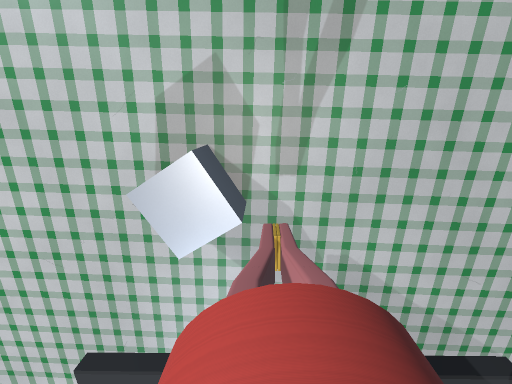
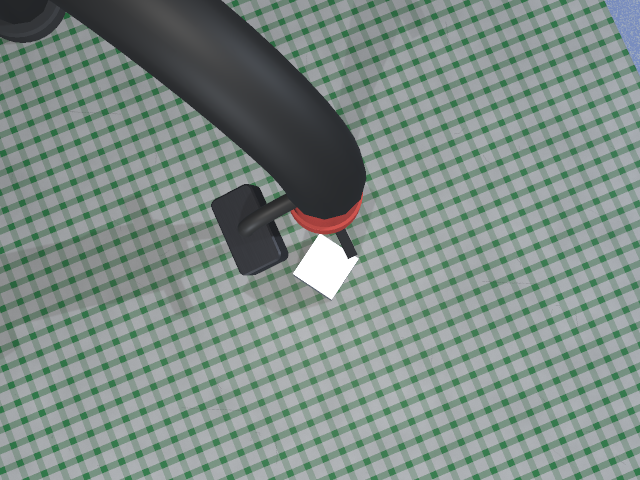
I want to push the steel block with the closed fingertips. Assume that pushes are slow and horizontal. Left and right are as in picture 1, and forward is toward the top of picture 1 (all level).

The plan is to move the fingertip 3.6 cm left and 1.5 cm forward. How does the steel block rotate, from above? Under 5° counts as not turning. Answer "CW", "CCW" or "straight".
CCW

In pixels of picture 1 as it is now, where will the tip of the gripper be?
(213, 215)

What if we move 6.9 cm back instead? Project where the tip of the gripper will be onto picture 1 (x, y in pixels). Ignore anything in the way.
(273, 330)

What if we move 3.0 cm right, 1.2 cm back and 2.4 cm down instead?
(316, 238)

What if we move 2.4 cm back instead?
(274, 274)

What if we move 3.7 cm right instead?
(338, 240)
